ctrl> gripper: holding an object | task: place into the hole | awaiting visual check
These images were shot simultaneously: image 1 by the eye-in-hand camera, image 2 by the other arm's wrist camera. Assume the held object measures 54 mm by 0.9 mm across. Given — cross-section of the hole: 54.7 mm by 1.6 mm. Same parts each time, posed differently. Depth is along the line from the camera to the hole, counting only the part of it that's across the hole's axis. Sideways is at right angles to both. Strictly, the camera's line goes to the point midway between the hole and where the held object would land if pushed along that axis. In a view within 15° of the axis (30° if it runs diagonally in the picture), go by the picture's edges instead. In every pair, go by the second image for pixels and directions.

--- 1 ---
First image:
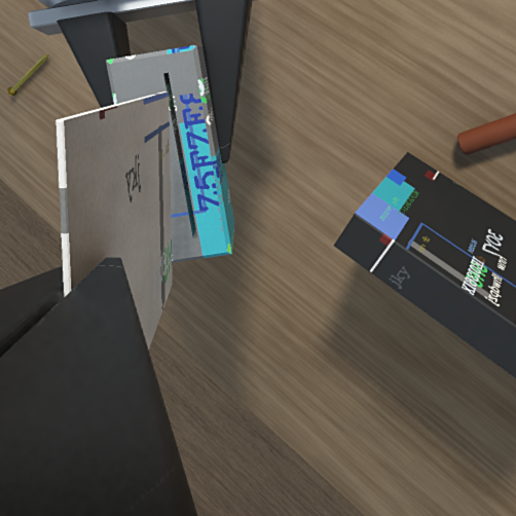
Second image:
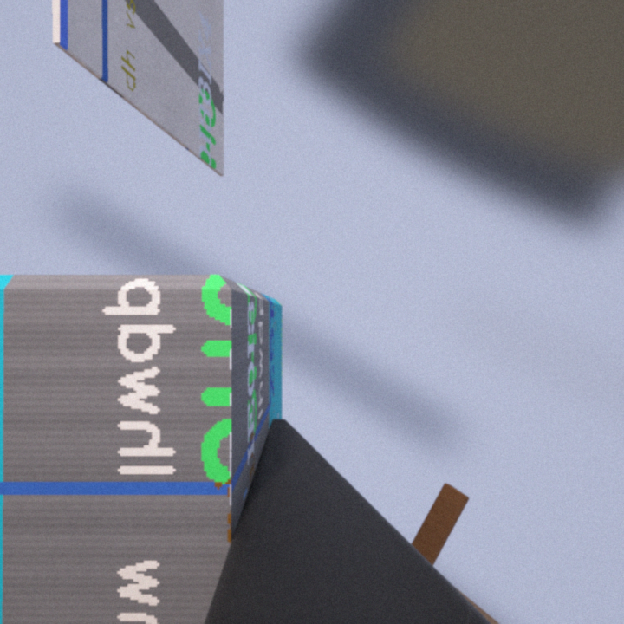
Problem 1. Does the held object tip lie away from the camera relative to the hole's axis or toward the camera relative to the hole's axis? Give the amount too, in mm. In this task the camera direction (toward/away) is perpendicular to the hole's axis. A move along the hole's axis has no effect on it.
4 mm away
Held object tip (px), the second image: [166, 132]
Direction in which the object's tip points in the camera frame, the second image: [0.00, 1.00, 0.01]

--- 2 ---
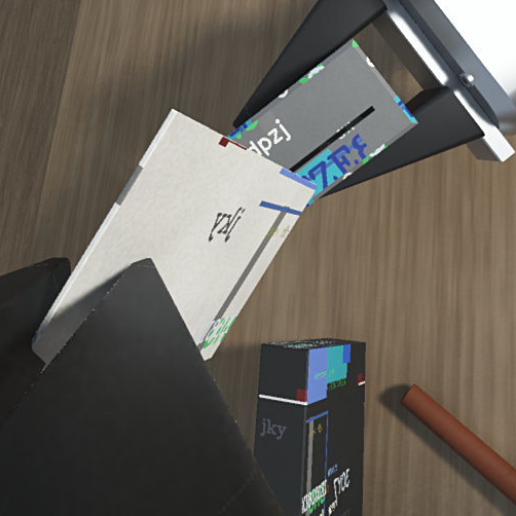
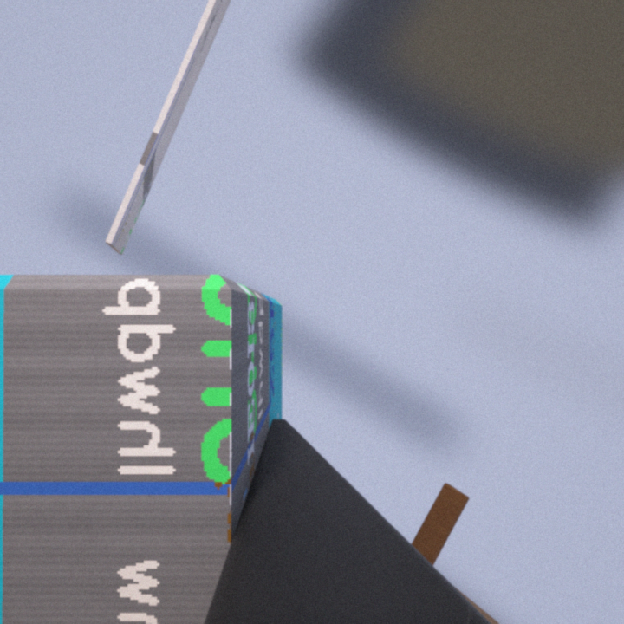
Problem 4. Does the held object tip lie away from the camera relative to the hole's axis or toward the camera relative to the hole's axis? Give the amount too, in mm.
27 mm away
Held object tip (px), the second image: [115, 250]
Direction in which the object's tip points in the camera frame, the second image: [-0.37, 0.93, -0.05]

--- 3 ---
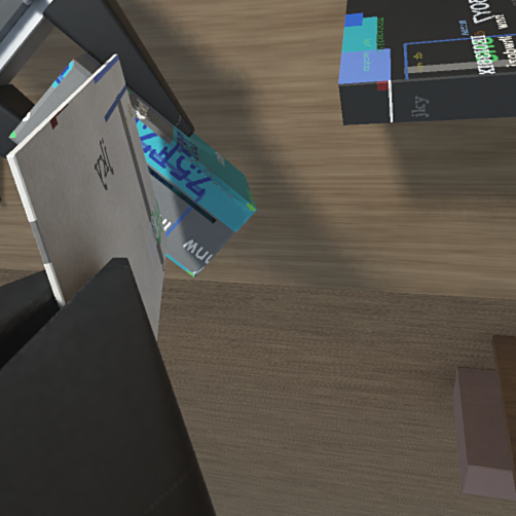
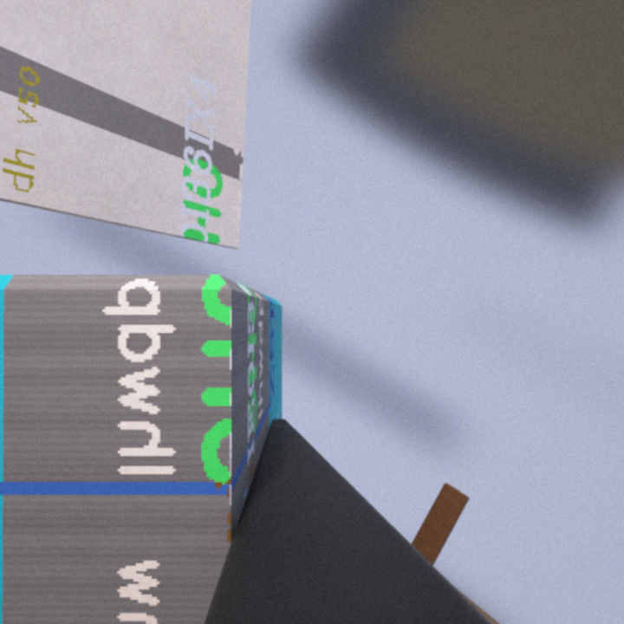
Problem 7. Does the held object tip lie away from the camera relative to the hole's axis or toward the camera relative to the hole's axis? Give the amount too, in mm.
2 mm toward
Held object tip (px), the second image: [108, 222]
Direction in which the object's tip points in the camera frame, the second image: [-0.05, 1.00, -0.02]
